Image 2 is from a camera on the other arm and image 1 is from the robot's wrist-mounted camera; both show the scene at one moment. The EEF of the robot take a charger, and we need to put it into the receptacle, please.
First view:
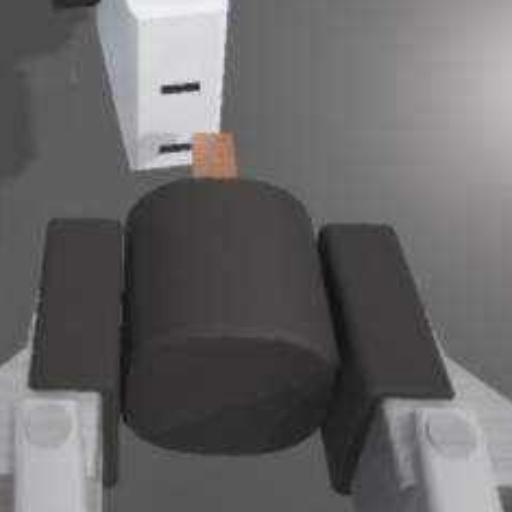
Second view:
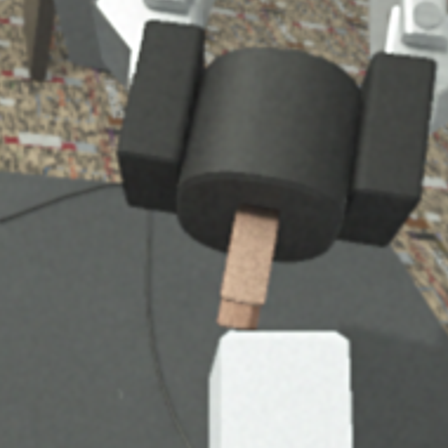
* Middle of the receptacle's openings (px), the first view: [179, 119]
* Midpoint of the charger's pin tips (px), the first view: [207, 162]
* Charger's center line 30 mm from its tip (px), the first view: [221, 336]
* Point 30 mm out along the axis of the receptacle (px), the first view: [227, 260]
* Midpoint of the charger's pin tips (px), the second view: [239, 316]
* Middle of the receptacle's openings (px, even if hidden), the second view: [263, 359]
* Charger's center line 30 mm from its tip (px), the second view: [270, 146]
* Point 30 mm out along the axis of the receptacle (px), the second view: [260, 168]
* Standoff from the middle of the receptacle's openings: 7 mm
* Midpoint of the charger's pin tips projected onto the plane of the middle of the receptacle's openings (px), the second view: [239, 362]
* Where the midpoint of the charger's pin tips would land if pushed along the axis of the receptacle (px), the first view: [197, 133]
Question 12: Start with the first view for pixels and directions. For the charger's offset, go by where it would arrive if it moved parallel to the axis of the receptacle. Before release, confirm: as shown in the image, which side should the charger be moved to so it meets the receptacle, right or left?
Left
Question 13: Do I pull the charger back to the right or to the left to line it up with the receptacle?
left
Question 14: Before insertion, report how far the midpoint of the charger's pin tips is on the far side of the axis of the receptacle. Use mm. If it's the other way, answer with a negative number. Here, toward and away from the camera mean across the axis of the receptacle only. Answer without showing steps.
4
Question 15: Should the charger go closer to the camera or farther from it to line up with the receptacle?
Closer
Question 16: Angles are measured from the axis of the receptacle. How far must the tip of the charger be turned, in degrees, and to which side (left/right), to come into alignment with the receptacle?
11.7 degrees, left
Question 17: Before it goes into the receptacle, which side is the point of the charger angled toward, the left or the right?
It's angled toward the right.
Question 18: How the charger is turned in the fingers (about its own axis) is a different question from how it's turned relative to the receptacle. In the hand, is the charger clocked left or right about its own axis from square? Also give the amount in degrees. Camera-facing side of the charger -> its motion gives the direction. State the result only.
Right, 0.3°
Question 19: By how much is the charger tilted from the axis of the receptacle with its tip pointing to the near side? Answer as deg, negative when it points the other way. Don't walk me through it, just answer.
2.1
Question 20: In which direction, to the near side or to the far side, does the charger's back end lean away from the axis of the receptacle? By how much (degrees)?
Far side, 2.1°
